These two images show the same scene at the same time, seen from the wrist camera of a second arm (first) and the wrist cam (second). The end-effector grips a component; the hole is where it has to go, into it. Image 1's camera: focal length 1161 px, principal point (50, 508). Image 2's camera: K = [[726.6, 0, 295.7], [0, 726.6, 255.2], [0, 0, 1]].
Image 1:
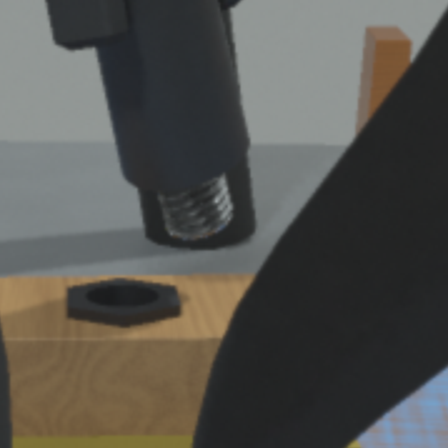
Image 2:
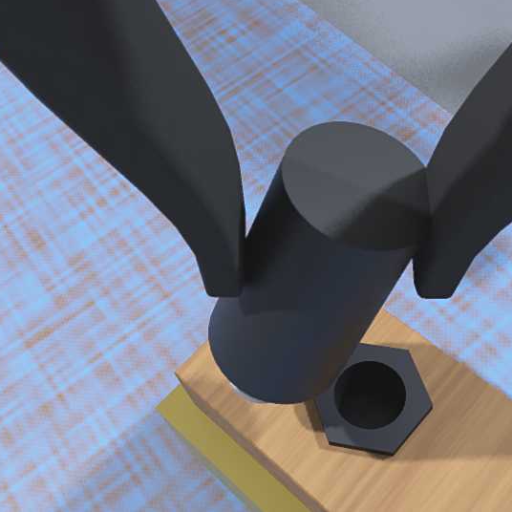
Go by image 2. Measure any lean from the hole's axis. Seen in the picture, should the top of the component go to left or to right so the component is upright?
left
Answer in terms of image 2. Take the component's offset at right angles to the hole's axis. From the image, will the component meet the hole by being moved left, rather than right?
No
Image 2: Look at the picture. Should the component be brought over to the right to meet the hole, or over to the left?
right
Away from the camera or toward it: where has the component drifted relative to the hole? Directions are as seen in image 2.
Away from it
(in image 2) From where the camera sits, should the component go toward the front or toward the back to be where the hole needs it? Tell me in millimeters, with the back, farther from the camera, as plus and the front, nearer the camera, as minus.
-7 mm
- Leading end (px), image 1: (199, 221)
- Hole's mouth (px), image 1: (122, 295)
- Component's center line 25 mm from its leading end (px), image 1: (178, 123)
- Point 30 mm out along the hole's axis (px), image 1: (123, 161)
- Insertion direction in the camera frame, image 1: [0.02, 0.89, 0.46]
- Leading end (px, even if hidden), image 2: (259, 372)
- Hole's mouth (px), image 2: (369, 394)
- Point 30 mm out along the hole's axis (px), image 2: (364, 339)
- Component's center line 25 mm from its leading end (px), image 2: (287, 319)
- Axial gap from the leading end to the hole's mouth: 13 mm
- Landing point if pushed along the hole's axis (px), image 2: (268, 393)
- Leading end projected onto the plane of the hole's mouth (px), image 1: (197, 275)
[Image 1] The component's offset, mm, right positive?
17 mm
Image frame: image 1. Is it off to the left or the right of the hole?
right
